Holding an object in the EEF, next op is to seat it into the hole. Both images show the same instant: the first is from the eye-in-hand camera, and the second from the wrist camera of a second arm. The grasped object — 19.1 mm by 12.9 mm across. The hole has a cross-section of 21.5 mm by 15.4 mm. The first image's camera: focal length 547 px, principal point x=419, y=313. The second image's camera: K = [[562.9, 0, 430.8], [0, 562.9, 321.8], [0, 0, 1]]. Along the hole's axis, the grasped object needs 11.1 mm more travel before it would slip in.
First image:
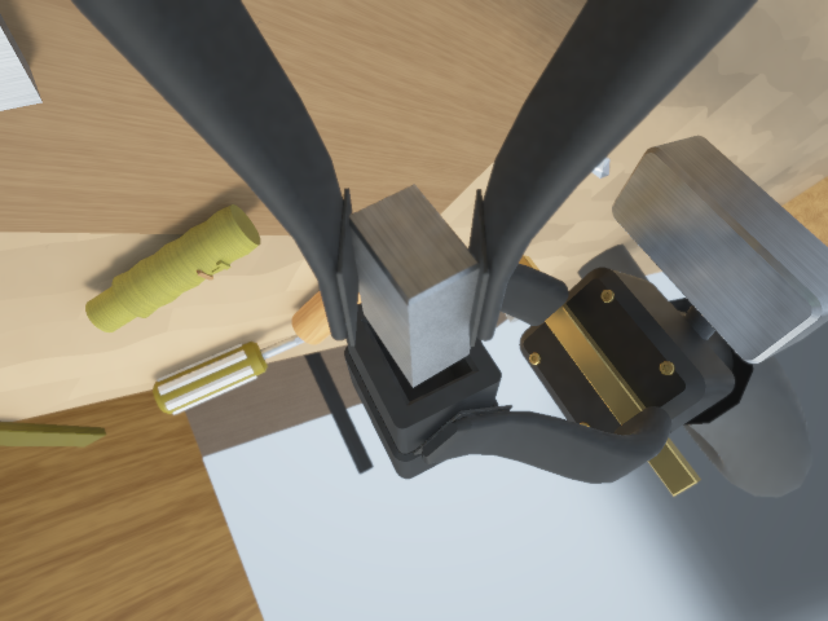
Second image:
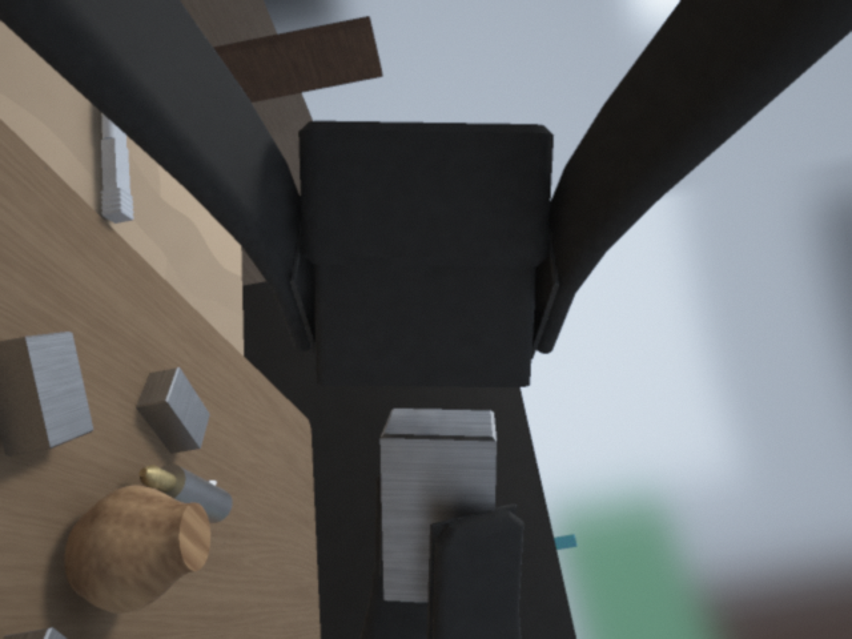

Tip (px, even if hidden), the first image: x=415, y=334
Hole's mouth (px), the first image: x=418, y=344
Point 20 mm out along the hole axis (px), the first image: x=417, y=296
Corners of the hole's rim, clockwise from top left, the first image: x=366, y=321, x=426, y=294, x=472, y=369, x=409, y=400
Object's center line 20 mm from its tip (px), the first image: x=413, y=280
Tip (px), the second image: x=440, y=421
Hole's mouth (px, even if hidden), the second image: x=424, y=363
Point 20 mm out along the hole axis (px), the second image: x=422, y=474
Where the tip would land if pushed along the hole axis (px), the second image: x=441, y=360
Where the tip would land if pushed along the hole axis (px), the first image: x=416, y=359
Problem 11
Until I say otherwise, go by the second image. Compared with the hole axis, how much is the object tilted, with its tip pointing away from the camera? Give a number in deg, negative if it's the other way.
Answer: -1
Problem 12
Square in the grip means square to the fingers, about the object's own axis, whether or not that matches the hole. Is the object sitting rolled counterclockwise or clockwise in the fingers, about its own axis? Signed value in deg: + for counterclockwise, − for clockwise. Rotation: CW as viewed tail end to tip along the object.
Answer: 32
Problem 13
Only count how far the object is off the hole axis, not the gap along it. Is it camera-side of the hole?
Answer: No.
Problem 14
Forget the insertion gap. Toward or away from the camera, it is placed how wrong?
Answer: Too far away from the camera
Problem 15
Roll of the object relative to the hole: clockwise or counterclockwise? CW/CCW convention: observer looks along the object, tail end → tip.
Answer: Counterclockwise
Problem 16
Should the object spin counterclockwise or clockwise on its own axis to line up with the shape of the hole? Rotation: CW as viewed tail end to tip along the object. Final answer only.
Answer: Clockwise
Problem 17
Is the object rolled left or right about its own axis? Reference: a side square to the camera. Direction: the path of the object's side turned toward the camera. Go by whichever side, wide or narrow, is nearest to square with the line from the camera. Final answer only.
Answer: Left
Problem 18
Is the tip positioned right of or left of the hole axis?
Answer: Right
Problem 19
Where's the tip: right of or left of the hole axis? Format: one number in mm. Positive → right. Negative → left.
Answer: 2.9
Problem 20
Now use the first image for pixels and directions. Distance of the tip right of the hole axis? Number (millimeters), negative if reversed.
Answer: -0.6
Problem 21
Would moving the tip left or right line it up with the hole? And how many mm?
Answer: 0.6 mm right
